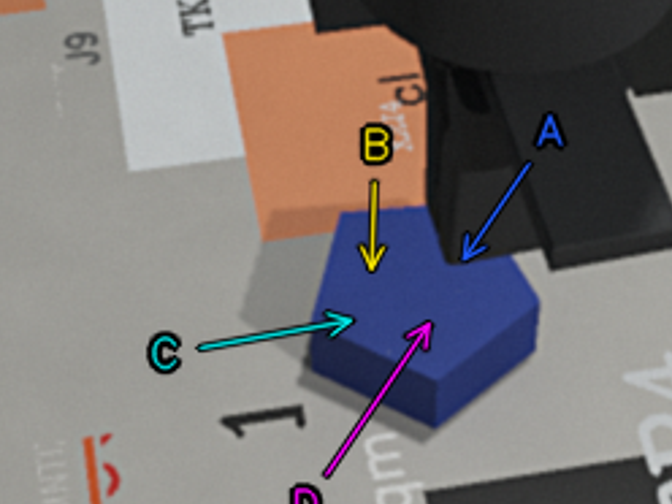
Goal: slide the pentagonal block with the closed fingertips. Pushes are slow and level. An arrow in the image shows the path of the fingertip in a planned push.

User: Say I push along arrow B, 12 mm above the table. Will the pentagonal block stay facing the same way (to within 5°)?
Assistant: No.
